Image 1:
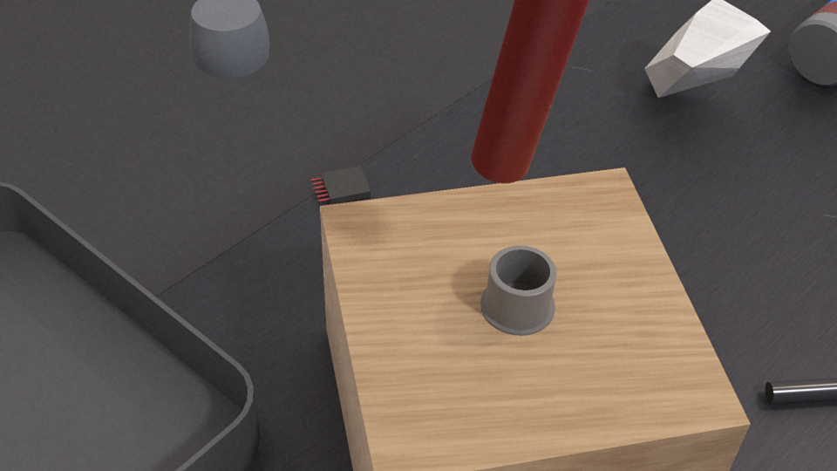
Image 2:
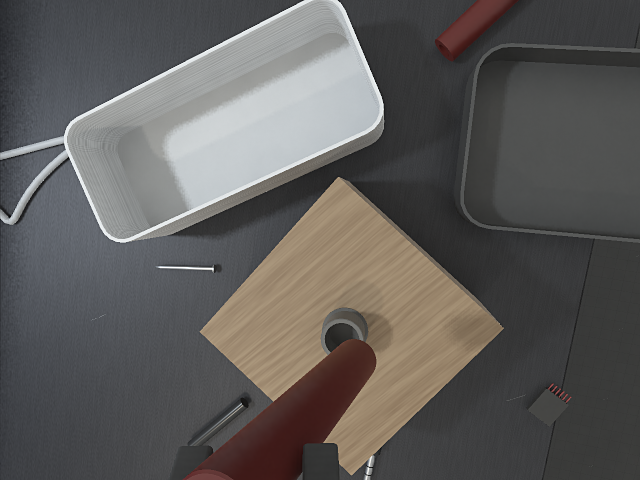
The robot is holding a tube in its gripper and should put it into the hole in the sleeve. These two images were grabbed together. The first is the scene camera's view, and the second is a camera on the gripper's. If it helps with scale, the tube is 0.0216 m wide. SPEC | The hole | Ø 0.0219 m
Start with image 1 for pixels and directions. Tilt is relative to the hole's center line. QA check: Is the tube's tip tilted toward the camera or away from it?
The tip is tilted 7.5° away from the camera.
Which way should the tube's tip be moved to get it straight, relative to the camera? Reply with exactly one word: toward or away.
toward
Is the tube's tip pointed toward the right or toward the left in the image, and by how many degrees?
Toward the left, 7.5°
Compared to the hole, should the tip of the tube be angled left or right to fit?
Right.
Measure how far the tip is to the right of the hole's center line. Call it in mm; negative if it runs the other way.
-14.1
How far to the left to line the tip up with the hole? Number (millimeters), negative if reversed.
-14.1
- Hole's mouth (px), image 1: [523, 269]
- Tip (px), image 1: [500, 159]
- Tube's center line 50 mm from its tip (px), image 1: [530, 64]
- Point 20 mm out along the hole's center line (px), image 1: [528, 235]
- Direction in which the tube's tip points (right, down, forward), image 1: [-0.14, 0.56, 0.82]
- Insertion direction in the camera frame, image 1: [-0.03, 0.68, 0.73]
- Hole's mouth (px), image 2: [341, 340]
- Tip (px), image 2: [355, 360]
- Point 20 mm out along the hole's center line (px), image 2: [338, 349]
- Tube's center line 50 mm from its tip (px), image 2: [325, 392]
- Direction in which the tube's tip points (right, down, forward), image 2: [0.31, -0.03, 0.95]
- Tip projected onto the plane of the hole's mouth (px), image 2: [361, 329]
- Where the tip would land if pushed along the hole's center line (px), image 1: [488, 266]
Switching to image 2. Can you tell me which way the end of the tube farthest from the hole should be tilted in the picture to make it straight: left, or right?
Right
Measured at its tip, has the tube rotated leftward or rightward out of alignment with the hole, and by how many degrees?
Rightward, 10.6°
